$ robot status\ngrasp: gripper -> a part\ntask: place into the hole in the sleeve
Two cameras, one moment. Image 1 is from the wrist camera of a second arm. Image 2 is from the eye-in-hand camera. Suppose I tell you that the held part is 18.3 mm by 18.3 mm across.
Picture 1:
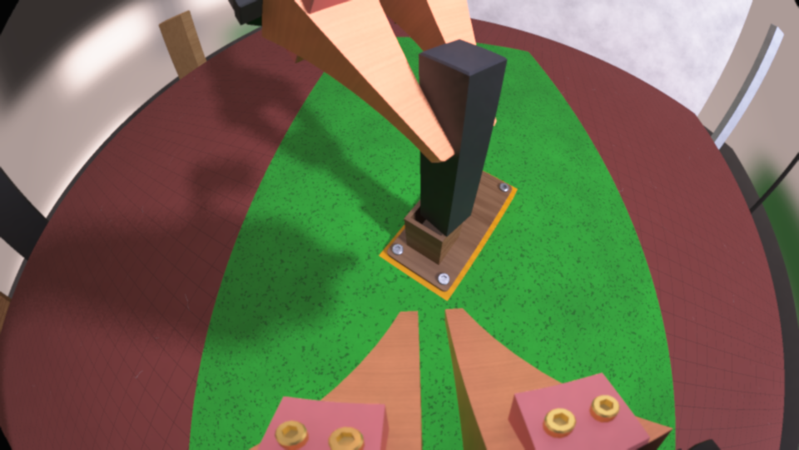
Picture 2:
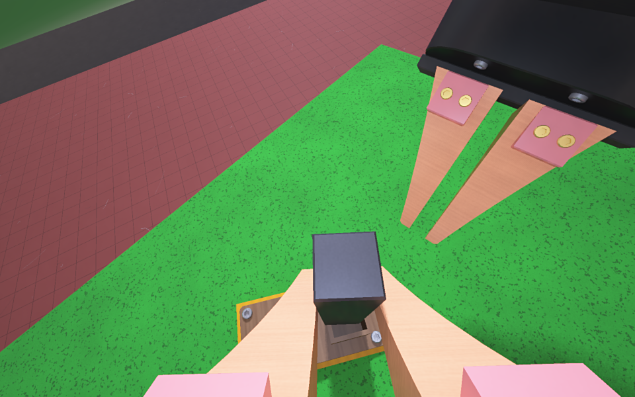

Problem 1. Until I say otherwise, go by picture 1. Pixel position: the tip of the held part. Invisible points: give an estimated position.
(445, 215)

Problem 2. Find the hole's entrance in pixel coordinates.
(435, 213)

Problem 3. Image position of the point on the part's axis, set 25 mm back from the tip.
(449, 184)

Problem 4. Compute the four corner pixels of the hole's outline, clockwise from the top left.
(430, 193), (460, 209), (441, 236), (410, 217)

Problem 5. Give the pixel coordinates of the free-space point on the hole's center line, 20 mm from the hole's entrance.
(437, 190)

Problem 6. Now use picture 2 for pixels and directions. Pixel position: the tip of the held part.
(340, 306)

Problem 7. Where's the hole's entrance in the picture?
(346, 314)

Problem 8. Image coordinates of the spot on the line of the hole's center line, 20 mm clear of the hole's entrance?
(348, 310)

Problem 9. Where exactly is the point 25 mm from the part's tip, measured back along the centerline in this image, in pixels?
(341, 299)

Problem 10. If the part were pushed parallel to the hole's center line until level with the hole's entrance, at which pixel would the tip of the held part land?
(340, 306)

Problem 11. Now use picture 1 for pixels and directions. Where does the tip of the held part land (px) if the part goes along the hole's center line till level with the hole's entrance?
(445, 215)

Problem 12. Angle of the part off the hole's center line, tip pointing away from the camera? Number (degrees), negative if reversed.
-1

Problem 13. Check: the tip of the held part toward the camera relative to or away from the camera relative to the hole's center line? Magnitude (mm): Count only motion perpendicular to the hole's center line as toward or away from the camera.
toward, 0.5 mm

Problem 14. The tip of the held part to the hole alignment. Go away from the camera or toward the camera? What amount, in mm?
away, 0.5 mm

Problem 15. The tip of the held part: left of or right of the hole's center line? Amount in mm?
right, 5.2 mm

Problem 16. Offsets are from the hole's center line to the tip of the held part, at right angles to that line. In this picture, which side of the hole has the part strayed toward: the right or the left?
It has strayed toward the right.

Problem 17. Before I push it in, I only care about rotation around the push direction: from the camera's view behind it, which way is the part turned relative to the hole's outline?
Clockwise
